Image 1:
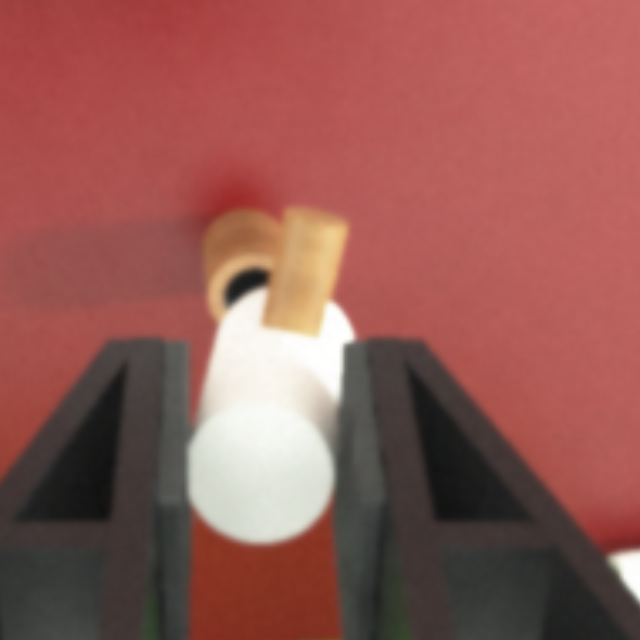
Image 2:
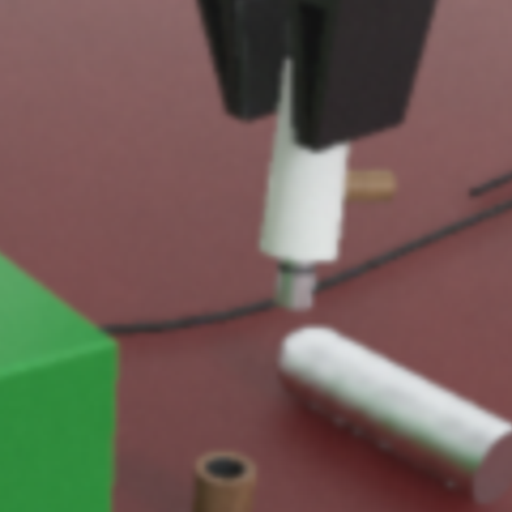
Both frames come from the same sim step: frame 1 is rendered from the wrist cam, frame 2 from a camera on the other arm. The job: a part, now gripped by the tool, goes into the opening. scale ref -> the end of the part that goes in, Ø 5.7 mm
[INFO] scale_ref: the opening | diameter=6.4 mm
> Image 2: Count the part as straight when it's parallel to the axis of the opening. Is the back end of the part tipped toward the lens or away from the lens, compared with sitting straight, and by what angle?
Away from the lens, 13.1°

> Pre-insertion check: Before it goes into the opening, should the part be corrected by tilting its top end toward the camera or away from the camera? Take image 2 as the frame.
Its top end should be tilted 13.1° toward the camera.

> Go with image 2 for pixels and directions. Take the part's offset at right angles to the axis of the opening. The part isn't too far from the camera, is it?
Yes, it is.

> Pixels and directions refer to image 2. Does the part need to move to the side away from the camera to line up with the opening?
No

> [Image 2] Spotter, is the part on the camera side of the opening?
No

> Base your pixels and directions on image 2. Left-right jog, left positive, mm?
7.9 mm

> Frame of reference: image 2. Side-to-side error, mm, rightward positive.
7.9 mm

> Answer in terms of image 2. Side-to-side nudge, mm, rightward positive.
-7.9 mm
